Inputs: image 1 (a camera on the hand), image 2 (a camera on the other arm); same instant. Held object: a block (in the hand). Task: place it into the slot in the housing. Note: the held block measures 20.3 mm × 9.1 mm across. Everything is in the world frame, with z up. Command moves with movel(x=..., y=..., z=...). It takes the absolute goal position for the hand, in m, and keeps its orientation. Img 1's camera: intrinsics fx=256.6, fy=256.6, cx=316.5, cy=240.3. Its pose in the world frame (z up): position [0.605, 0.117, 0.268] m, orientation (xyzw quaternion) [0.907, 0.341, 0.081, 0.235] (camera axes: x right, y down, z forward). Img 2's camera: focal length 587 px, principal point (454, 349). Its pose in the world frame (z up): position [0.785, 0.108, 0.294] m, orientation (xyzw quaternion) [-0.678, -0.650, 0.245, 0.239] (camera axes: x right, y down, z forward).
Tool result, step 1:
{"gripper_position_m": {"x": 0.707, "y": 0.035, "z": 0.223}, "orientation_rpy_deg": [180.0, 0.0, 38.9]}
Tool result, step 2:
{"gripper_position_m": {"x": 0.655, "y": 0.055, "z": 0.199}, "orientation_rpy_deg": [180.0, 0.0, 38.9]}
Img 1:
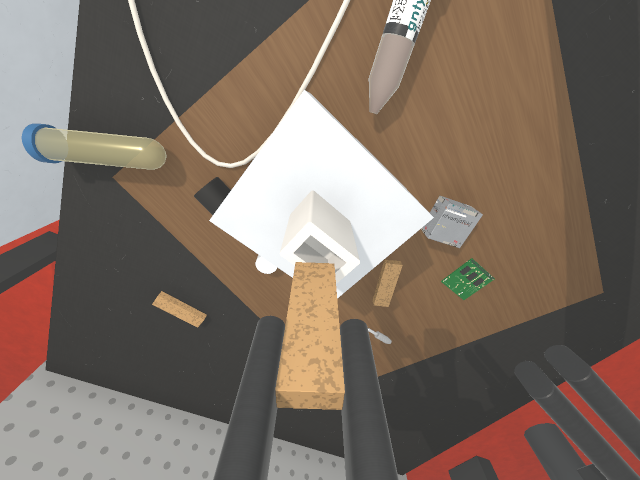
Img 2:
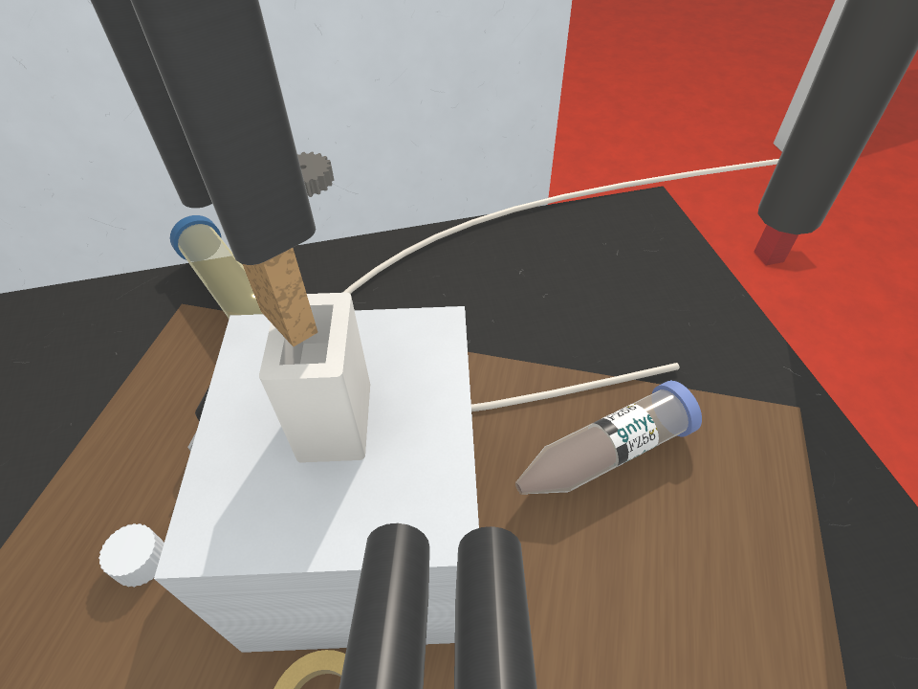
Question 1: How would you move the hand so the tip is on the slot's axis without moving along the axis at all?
movel(x=0.655, y=0.060, z=0.199)
